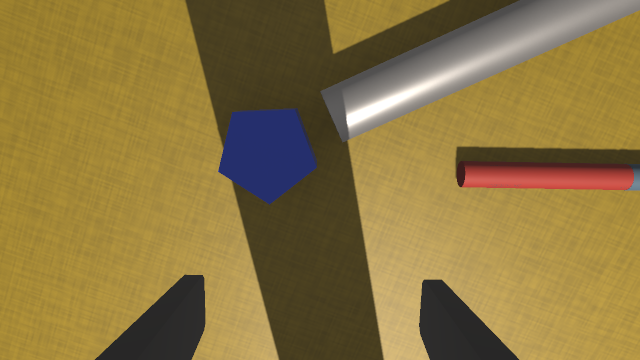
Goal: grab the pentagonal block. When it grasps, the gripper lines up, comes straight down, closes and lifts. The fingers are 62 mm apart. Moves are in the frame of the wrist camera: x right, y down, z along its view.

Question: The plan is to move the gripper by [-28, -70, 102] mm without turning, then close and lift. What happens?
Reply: The fingers miss it, and close on air.

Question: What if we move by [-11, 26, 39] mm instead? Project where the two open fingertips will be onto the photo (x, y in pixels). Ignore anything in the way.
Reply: [203, 340] and [367, 343]

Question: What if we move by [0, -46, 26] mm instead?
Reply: [225, 145] and [403, 149]

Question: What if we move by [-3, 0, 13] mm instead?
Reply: [207, 288] and [402, 292]

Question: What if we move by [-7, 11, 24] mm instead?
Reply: [203, 312] and [384, 315]
